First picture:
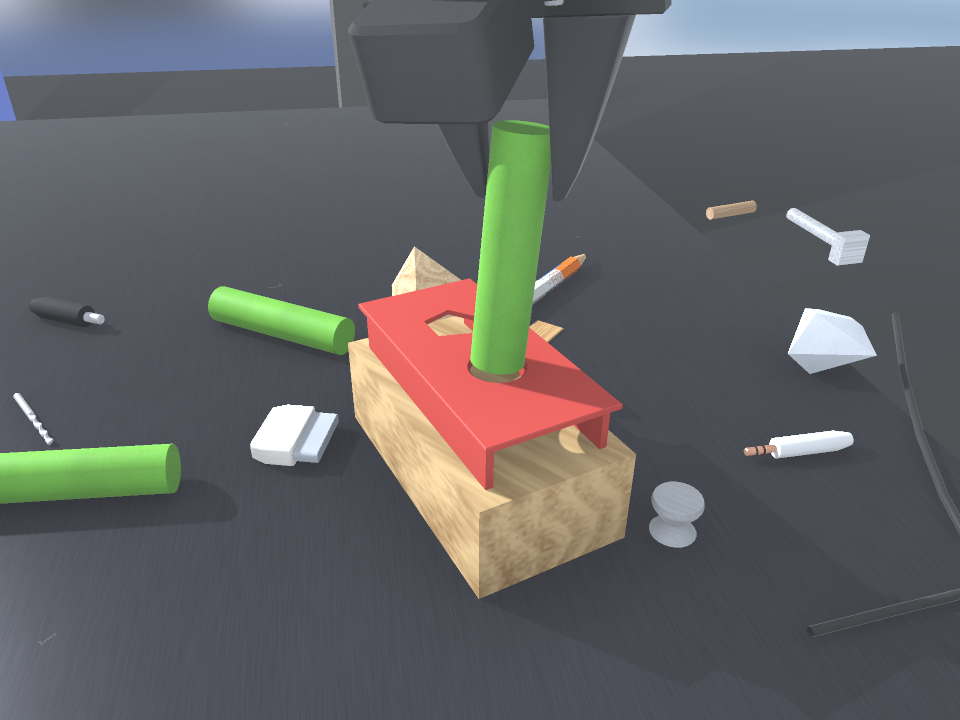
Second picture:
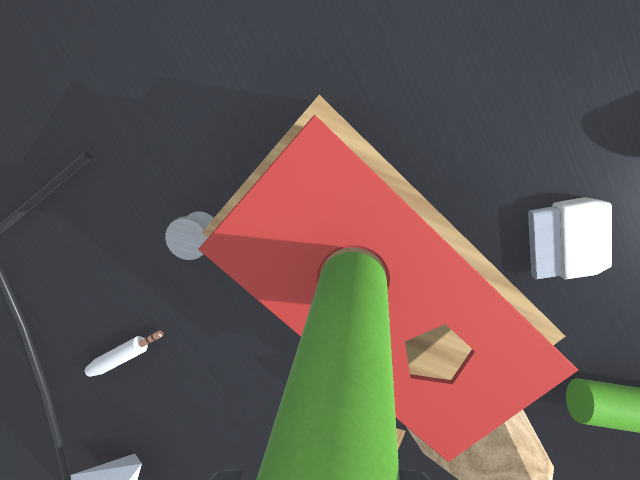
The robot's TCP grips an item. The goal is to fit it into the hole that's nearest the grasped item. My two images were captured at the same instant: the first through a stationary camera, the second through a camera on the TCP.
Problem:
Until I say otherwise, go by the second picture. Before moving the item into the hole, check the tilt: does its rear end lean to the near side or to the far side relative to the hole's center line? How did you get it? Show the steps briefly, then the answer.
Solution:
If it were straight, the item would be seen about 23° from end-on
It's seen about 27° from end-on
Its rear end leans 27 - 23 = 4° to the far side, so its tip points to the near side
So: far side
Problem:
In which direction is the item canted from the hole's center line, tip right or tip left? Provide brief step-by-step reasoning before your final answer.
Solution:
Tip at (353, 282)
50 mm back along its center line: (336, 415)
If it were straight, that would be at (355, 398)
The difference has a component of 19.4 px left
At about 5.89 px/mm, that's 19.4 / 5.89 = 3.3 mm
Its rear end leans asin(3.3 / 50) = 4° that way, so its tip points right
So: right
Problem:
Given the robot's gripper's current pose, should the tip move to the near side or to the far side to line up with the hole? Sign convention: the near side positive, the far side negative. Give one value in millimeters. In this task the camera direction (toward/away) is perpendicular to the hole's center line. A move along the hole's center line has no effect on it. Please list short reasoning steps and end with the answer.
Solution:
The second picture: tip at (353, 282), hole at (352, 280)
The first picture: tip at (497, 360), hole at (497, 366)
Let g be the gap along the axis, d the offset away from the second picture's camera, and s the offset to the right in the second picture
s ≈ 0.0 mm
In the second picture it looks 0.8 mm out along the axis: 0.38 g + 0.93 d = 0.8
In the first picture it looks 2.0 mm out along the axis: 0.85 g + 0.51 d + 0.13 s = 2.0
Solving: g = 2.4 mm, d = -0.1 mm
So: -0.1
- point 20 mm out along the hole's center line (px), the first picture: (498, 318)
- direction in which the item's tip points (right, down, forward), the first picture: [-0.09, 0.87, 0.48]
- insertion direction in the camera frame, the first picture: [0.00, 0.85, 0.52]
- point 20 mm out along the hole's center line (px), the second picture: (353, 310)
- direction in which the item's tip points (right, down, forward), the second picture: [0.14, -0.35, 0.93]
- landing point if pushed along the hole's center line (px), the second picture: (352, 279)
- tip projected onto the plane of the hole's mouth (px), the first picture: (497, 366)
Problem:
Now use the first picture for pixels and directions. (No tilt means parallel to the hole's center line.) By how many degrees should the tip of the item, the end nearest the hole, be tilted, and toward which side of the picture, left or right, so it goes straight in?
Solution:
5° to the right
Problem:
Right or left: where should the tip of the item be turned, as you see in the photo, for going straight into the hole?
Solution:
right
